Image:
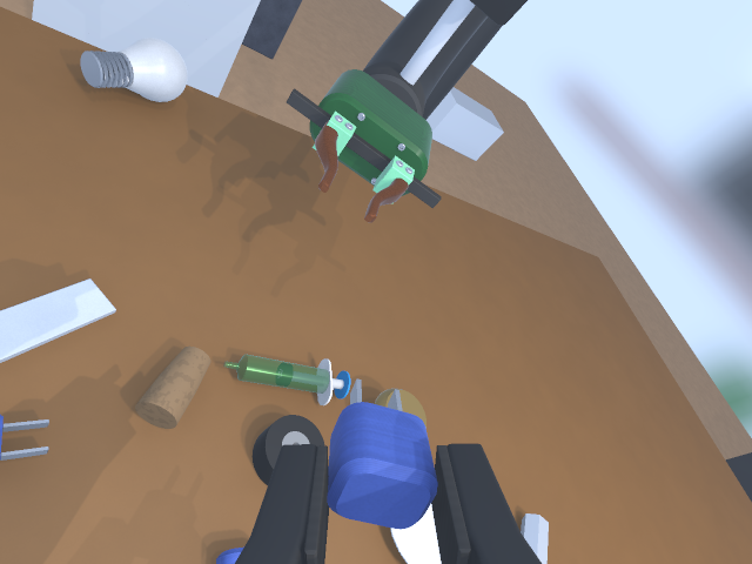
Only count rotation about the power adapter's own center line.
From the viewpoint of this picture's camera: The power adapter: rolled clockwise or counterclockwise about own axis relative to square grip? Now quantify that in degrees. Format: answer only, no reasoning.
Clockwise, 19.4 degrees
